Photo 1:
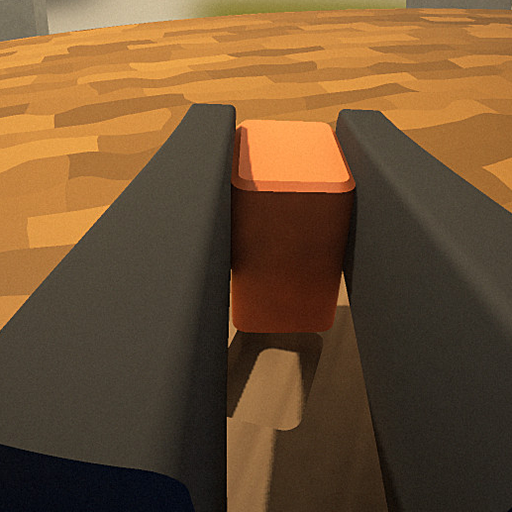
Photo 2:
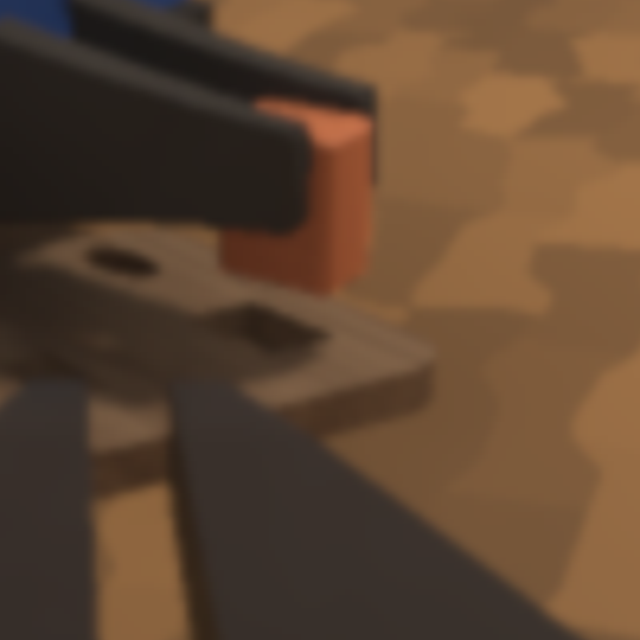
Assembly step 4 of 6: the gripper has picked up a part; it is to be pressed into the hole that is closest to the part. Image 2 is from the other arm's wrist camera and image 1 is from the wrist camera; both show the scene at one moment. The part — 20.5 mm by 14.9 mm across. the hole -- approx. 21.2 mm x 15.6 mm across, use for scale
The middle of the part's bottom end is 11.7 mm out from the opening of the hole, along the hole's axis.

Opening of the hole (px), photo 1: (266, 370)
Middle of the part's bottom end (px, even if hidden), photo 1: (280, 289)
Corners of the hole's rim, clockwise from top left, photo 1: (242, 318), (326, 334), (297, 433), (198, 408)
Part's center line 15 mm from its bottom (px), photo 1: (285, 212)
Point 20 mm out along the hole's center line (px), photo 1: (261, 283)
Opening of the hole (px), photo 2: (260, 327)
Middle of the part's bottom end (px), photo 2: (293, 272)
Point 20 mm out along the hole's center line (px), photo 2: (264, 209)
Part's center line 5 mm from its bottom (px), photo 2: (293, 242)
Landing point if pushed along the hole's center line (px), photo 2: (290, 342)
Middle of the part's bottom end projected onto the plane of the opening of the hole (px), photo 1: (281, 336)
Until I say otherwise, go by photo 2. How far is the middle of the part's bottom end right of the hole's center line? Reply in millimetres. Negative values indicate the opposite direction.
+5
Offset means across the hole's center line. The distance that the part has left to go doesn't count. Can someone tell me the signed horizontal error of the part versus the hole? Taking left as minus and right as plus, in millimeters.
+5 mm
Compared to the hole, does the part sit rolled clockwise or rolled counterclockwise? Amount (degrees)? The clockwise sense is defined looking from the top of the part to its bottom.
Counterclockwise, 19°
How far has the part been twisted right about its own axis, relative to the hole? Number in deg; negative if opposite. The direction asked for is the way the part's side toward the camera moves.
+19
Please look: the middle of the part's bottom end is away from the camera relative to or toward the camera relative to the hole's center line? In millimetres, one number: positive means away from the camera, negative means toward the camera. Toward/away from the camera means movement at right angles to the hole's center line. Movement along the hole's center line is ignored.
-6
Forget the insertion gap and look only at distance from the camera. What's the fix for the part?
Move it away from the camera.
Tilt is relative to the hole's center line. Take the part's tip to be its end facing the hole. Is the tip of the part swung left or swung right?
It's swung right.
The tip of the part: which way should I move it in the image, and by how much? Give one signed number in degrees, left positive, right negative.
2°
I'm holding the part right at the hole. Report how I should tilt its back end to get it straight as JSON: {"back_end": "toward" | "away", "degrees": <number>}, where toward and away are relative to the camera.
{"back_end": "away", "degrees": 3}
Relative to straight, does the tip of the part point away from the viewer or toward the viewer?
away
